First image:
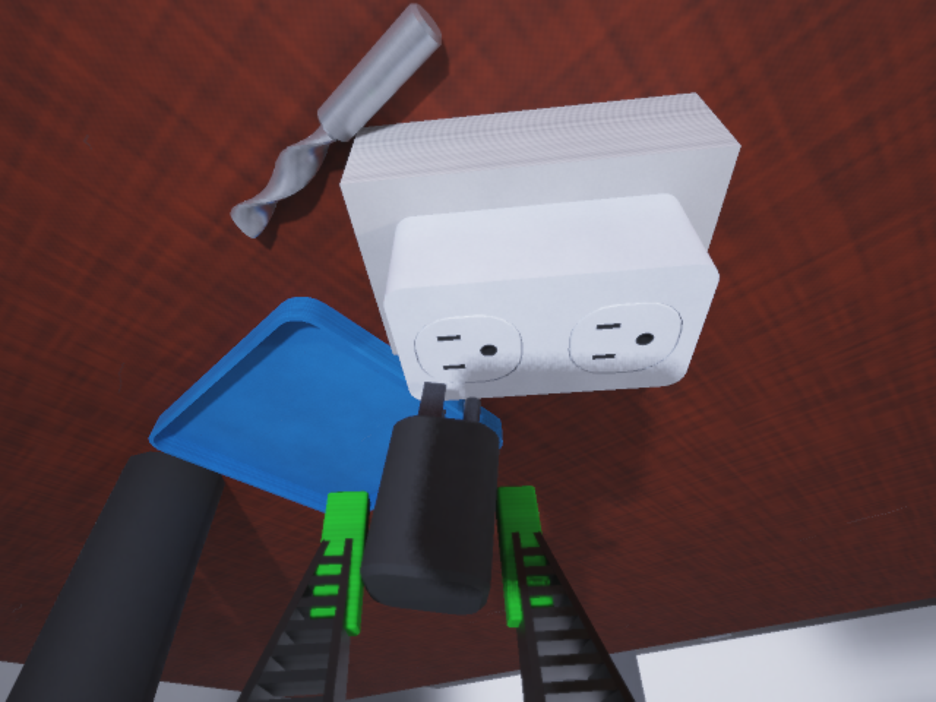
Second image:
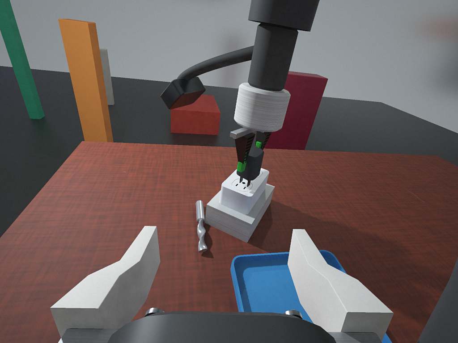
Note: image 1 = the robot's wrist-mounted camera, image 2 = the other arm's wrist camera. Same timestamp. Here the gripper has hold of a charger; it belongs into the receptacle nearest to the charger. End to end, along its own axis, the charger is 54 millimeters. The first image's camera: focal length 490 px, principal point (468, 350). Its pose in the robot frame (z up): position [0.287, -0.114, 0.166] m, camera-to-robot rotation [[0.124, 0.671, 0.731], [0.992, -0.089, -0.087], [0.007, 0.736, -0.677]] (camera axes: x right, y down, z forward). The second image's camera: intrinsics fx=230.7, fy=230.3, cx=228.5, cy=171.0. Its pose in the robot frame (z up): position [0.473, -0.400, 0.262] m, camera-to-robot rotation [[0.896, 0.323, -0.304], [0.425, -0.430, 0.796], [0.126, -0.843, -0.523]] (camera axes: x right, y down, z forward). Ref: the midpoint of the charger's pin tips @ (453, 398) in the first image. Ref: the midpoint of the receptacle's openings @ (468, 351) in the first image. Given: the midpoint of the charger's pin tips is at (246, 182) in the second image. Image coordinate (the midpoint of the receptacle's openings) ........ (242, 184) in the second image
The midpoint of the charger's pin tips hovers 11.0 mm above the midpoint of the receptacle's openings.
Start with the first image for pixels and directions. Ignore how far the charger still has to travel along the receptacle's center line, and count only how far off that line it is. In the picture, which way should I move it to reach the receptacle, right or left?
right
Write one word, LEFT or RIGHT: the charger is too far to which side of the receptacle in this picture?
LEFT
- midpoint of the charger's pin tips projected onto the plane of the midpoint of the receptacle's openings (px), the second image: (245, 188)
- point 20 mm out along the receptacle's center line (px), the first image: (469, 407)
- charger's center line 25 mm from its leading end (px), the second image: (248, 168)
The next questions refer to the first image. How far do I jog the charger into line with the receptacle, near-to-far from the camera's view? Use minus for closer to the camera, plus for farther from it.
-8 mm
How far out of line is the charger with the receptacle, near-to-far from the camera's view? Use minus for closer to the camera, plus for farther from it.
+8 mm
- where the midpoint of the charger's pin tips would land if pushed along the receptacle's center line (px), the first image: (453, 369)
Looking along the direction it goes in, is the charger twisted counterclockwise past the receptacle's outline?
No.
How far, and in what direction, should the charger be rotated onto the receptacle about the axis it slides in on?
8.3 degrees counterclockwise
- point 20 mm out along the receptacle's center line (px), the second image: (244, 173)
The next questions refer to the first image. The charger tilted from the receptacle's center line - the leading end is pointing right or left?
right
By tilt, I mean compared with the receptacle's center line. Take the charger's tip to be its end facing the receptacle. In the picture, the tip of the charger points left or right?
right
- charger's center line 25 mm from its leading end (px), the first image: (441, 476)
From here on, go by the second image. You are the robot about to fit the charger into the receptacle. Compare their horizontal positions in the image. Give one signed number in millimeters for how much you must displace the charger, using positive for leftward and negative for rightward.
+6 mm
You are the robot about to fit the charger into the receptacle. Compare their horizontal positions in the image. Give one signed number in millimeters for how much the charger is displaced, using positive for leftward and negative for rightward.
-6 mm
